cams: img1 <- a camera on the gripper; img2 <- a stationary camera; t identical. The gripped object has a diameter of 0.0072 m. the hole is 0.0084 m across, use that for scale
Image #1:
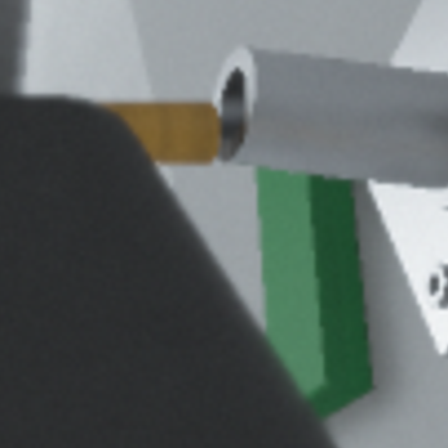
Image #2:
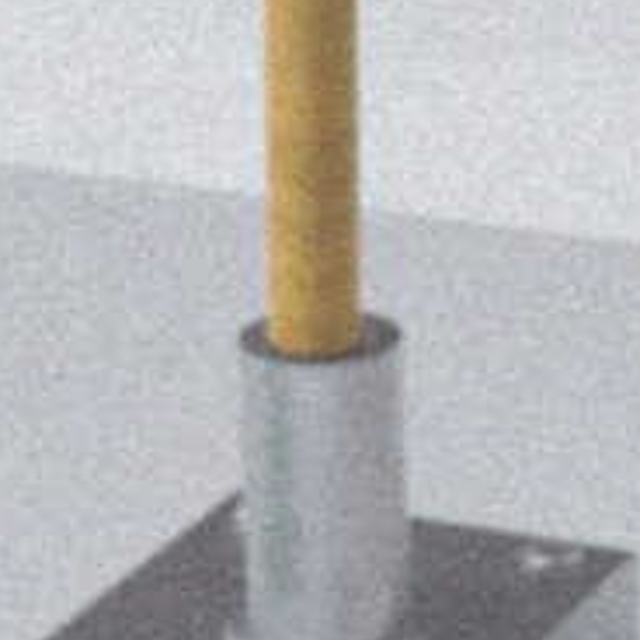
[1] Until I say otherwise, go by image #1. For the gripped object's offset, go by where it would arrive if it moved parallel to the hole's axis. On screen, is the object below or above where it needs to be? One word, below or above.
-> below
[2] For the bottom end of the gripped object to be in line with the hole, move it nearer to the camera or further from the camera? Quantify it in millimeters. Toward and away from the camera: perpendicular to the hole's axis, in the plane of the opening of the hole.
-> 1.0 mm nearer
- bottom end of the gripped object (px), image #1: (209, 133)
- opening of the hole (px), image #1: (232, 104)
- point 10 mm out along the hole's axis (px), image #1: (143, 93)
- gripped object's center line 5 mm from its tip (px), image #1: (164, 132)
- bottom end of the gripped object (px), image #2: (314, 331)
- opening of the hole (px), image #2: (320, 336)
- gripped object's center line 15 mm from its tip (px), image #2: (312, 155)
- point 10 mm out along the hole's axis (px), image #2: (316, 215)
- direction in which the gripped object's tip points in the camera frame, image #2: [-0.01, 0.87, 0.50]
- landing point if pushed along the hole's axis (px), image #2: (315, 352)
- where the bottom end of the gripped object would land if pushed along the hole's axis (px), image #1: (224, 135)
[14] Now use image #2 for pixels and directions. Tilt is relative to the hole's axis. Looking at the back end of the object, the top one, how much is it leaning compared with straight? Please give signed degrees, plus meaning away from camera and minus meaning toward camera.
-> -7°
